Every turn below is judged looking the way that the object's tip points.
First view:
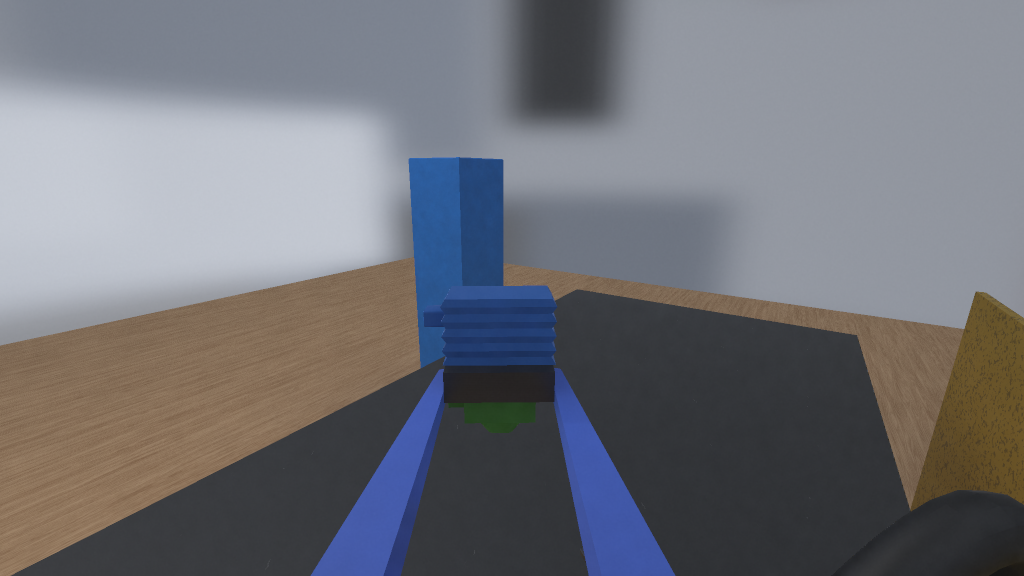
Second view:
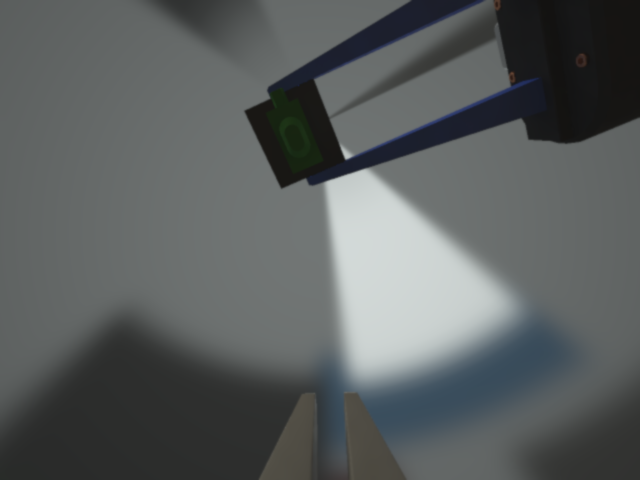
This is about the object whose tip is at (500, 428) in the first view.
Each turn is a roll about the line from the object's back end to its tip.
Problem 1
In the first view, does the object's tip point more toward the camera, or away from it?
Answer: away
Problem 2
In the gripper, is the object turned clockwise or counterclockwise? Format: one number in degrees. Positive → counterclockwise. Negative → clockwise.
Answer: 0
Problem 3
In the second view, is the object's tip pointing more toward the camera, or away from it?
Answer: toward
